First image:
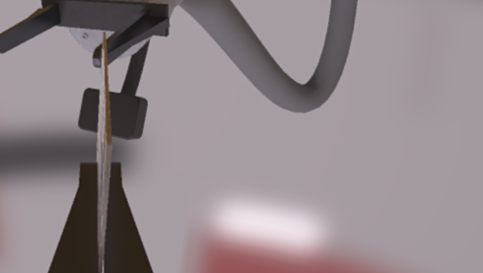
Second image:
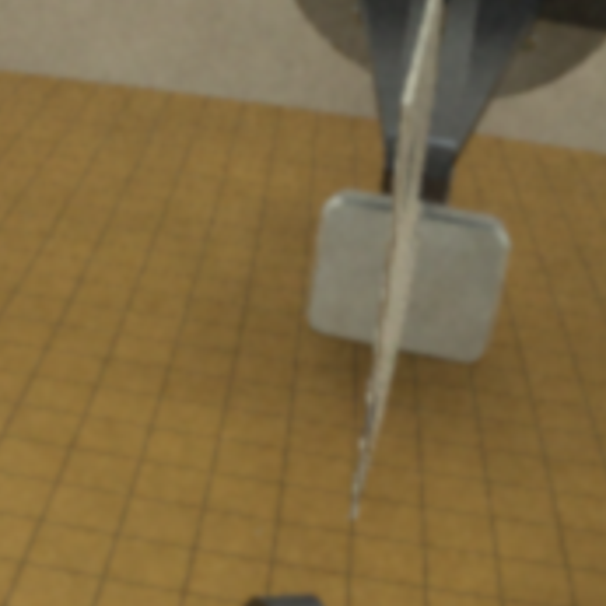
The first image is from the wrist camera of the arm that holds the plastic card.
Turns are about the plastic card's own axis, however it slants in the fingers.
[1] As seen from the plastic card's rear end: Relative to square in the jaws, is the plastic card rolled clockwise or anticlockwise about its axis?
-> Clockwise

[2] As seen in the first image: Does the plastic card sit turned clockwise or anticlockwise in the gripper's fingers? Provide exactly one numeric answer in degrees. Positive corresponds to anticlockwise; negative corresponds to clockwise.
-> -2.9
